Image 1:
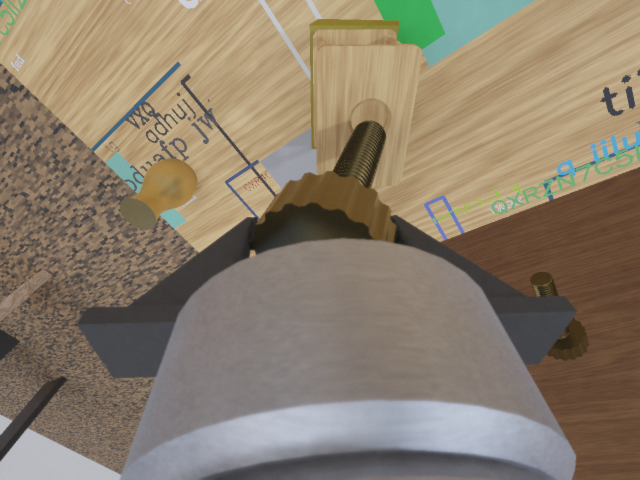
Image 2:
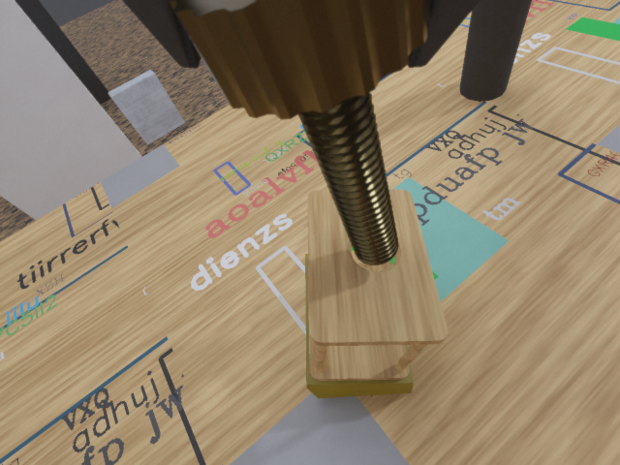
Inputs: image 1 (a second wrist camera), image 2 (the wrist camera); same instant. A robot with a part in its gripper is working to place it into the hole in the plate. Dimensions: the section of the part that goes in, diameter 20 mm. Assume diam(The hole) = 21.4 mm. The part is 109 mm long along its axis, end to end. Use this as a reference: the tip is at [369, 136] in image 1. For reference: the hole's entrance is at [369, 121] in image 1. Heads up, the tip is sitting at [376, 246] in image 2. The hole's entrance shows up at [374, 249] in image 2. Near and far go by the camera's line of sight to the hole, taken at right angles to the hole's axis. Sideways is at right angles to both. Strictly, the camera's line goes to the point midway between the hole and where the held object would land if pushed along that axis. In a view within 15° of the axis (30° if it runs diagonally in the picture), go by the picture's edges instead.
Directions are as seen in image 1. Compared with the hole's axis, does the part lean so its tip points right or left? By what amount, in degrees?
16 degrees right
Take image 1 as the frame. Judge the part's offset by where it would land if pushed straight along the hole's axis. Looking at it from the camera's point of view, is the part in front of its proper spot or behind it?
behind
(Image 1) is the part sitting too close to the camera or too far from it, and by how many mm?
too far from the camera, 4.1 mm
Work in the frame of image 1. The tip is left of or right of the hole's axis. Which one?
left
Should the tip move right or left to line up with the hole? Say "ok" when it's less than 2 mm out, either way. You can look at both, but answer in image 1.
right
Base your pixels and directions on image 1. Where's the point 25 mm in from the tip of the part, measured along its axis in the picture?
[361, 155]
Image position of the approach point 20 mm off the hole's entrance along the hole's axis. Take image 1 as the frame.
[375, 133]
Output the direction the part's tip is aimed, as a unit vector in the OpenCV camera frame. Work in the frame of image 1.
[0.27, -0.61, 0.74]
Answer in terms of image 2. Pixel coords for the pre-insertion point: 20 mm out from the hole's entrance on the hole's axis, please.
[381, 223]
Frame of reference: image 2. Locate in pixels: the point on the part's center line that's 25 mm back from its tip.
[366, 213]
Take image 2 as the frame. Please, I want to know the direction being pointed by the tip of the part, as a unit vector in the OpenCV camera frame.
[0.31, 0.54, 0.78]
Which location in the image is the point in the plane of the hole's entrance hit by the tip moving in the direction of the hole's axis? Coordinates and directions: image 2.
[372, 259]
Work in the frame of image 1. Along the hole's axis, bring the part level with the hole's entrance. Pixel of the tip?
[366, 130]
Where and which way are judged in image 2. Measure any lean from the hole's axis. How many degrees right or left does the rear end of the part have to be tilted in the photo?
16° right.
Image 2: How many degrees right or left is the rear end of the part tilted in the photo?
16° left.
